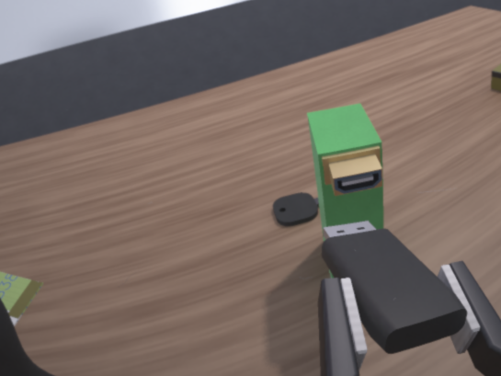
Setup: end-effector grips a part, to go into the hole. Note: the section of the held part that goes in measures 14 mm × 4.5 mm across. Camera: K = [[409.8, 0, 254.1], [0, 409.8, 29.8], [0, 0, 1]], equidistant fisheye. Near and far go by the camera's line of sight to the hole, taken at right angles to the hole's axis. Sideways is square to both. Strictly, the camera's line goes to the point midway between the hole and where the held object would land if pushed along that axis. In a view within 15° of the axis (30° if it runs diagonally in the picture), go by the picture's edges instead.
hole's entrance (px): [358, 182]
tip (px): [345, 230]
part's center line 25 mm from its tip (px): [379, 272]
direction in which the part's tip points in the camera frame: [-0.14, 0.01, 0.99]
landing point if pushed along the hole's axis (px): [332, 184]
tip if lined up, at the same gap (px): [375, 227]
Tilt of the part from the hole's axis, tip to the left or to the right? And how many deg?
12.7 deg left
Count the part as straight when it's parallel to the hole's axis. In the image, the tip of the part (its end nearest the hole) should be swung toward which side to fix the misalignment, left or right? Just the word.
right
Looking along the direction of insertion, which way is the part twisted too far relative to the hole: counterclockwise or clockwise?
clockwise
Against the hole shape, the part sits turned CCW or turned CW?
CW
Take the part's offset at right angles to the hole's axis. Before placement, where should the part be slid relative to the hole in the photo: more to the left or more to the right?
It should be slid more to the right.
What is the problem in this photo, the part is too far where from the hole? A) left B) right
A
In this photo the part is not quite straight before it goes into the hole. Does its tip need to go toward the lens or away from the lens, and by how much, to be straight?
Toward the lens, 11.8°
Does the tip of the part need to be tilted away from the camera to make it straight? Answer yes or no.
no
